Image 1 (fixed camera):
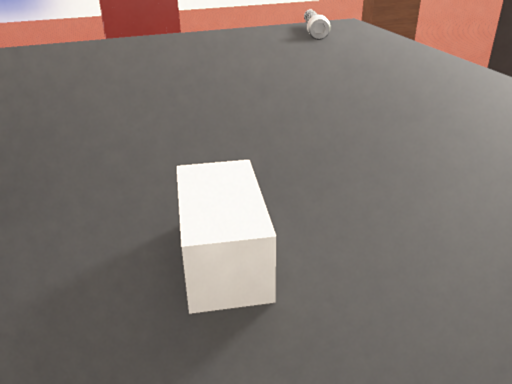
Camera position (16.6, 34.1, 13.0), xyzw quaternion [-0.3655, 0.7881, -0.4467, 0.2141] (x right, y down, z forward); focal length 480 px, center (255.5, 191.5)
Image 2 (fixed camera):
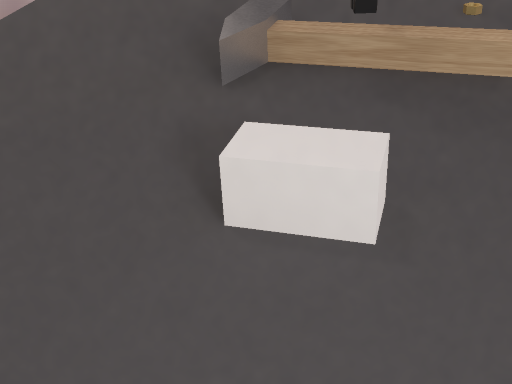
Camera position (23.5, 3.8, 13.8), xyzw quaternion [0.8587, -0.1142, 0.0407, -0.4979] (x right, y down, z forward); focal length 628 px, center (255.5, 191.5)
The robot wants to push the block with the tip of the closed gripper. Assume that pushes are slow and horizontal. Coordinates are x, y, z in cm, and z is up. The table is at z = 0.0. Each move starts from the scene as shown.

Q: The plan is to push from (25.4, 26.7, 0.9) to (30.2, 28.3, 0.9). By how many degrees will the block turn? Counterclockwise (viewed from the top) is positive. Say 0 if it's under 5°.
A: -31

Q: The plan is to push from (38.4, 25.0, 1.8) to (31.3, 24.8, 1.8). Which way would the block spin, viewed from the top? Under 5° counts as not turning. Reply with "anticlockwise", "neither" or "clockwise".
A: neither

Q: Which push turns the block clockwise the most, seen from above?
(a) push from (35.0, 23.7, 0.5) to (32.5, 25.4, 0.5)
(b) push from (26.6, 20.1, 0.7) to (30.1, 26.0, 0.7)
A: (b)

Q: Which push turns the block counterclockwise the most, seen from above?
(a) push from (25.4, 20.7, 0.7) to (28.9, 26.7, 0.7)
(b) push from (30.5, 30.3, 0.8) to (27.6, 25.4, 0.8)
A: (b)

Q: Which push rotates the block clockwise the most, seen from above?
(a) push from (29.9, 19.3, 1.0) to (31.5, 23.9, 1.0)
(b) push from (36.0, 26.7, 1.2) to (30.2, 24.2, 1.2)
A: (b)
